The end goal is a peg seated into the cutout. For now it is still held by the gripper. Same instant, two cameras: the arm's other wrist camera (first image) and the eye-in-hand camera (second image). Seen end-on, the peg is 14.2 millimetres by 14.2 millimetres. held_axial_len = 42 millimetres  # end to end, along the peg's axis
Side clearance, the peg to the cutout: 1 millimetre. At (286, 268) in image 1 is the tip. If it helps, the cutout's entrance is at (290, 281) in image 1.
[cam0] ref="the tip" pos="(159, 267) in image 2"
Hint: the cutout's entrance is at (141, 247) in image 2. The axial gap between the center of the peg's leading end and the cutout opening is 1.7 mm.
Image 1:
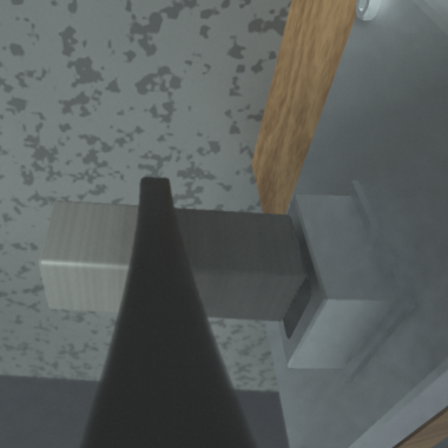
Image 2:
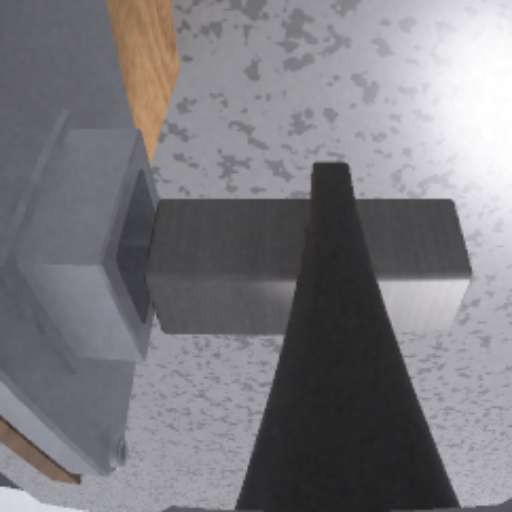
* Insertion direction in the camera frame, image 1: [1.00, 0.02, 0.03]
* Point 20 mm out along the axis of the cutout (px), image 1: (182, 279)
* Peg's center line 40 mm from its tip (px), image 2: (440, 266)
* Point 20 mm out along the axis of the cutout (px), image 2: (288, 250)
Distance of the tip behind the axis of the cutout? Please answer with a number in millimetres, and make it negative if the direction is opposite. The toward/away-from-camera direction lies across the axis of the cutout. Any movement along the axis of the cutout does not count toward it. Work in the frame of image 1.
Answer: -3.5
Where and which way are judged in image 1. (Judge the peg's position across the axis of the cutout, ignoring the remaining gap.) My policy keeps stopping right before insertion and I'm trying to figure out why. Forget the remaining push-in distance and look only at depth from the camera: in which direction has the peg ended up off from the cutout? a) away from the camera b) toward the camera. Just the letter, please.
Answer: b
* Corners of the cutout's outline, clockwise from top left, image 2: (141, 162), (162, 238), (144, 329), (114, 259)
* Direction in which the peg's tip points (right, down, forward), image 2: [-1.00, 0.00, -0.08]
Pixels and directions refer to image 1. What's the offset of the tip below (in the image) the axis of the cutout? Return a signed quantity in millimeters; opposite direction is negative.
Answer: -2.4
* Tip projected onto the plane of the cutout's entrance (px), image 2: (148, 267)
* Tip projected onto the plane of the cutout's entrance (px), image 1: (296, 268)
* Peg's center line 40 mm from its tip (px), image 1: (61, 255)
